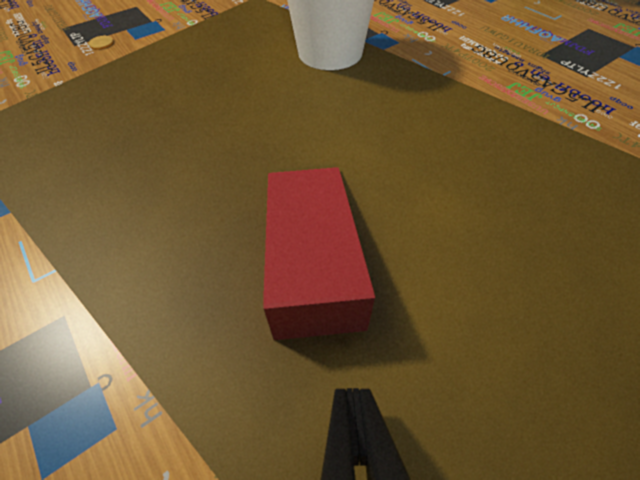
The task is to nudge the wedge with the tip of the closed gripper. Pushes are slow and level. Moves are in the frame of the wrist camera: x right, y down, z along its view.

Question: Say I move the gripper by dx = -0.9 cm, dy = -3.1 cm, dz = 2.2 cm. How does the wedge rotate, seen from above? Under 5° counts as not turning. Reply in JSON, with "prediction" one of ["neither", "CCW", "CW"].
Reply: {"prediction": "neither"}

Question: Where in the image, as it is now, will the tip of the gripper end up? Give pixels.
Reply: (328, 304)
